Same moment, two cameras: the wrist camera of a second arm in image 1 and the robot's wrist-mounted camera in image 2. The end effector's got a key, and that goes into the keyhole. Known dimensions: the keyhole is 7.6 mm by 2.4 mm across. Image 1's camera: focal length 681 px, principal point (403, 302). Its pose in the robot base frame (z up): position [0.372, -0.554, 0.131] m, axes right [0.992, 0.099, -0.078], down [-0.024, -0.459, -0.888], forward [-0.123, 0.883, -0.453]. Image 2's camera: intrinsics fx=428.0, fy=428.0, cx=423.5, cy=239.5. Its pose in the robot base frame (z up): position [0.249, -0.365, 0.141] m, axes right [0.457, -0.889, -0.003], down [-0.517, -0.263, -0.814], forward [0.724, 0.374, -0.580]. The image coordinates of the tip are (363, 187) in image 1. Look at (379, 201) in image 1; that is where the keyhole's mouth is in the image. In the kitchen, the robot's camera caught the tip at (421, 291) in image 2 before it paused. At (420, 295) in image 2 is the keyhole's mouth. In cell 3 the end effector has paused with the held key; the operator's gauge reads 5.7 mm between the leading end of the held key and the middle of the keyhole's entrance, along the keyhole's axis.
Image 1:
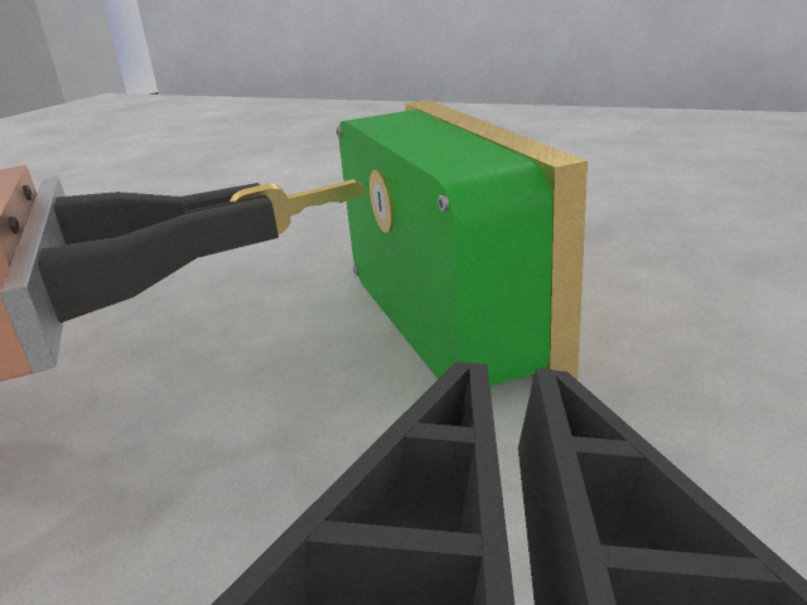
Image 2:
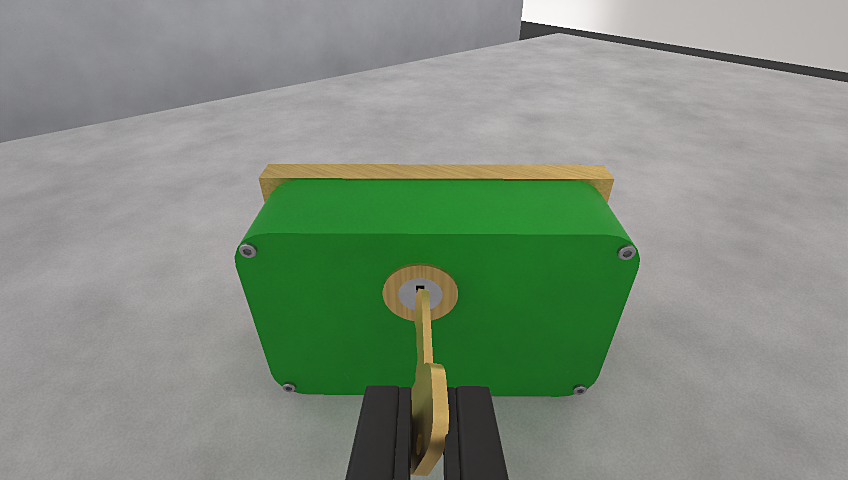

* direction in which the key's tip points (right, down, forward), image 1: [0.91, -0.28, 0.30]
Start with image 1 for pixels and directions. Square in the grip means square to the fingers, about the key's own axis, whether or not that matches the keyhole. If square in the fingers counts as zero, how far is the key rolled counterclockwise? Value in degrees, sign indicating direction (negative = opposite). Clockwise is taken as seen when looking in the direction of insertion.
-17.0
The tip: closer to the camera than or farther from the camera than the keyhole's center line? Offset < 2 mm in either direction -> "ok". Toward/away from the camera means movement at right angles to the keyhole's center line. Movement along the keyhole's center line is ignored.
closer
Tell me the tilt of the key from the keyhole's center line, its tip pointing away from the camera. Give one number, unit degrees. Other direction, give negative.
1.5
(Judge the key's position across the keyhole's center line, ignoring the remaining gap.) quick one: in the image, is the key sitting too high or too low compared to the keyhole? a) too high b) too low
a
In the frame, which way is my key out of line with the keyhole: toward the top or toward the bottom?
top
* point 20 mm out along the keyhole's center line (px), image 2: (418, 347)
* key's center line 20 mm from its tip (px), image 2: (423, 350)
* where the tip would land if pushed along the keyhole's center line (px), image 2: (421, 278)
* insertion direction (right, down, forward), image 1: [0.93, -0.23, 0.28]
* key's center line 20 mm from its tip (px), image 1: (309, 200)
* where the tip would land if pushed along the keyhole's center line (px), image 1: (378, 184)
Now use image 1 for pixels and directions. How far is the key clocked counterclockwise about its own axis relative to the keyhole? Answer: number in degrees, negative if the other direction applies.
-17.0
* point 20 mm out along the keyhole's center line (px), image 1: (326, 212)
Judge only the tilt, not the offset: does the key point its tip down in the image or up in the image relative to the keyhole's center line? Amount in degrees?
3.2° up
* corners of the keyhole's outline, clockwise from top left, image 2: (416, 285), (424, 285), (424, 304), (416, 304)
